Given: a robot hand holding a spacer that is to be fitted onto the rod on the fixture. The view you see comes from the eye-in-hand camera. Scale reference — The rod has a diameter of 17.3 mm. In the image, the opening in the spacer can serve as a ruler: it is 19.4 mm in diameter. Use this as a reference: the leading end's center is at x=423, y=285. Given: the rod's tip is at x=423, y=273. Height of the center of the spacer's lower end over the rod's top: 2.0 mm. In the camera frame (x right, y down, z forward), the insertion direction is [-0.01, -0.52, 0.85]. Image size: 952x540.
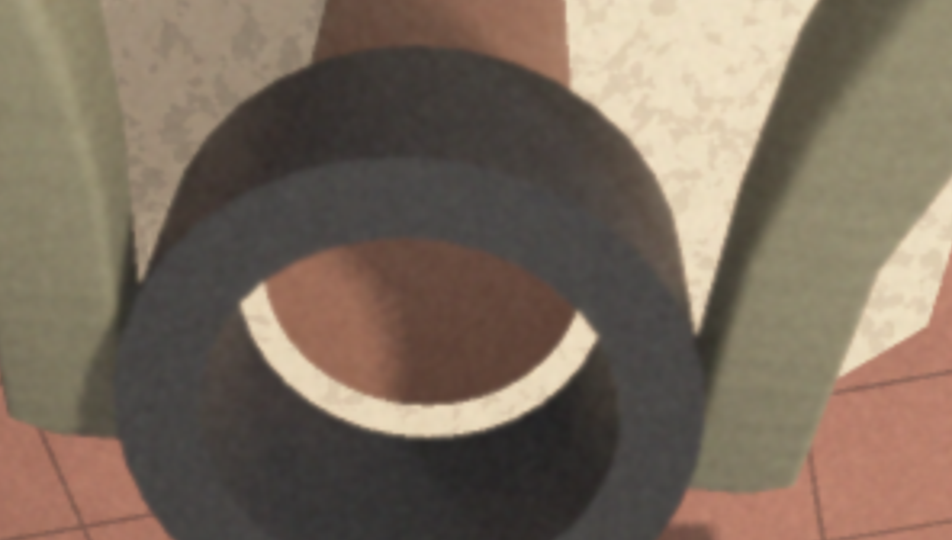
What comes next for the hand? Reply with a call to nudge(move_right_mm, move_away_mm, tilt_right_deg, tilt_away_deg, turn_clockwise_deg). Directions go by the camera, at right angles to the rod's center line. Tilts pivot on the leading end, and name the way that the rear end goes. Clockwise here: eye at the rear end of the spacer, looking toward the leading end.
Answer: nudge(0.0, 0.4, 0, 0, 0)
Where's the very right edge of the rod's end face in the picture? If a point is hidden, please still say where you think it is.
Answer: x=583, y=287
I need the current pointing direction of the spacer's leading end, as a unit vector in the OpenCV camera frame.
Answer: [-0.01, -0.52, 0.85]
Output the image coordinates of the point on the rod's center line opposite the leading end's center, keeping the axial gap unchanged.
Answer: x=422, y=292
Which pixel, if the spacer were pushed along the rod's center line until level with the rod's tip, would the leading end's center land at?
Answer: x=425, y=266
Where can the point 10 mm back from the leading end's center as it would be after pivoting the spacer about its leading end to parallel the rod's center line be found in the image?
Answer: x=413, y=392
